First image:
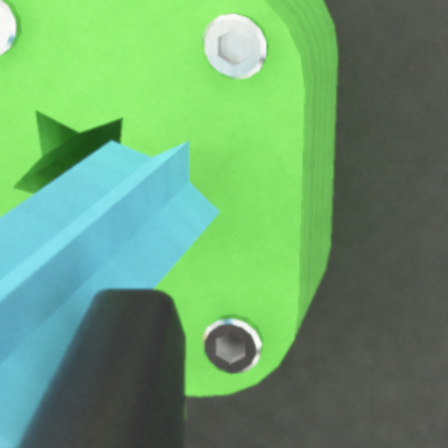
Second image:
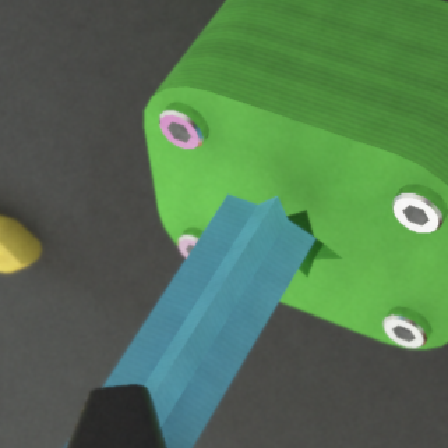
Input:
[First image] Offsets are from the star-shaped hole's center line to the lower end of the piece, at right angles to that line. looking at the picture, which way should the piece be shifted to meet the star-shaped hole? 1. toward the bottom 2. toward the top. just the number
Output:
2
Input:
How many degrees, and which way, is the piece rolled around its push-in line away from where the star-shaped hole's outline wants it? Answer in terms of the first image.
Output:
5° counterclockwise.
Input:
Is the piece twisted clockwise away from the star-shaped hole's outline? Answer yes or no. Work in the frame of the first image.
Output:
No
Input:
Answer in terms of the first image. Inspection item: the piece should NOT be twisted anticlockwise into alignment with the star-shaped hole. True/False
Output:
True
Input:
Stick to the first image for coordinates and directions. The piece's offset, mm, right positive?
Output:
7 mm
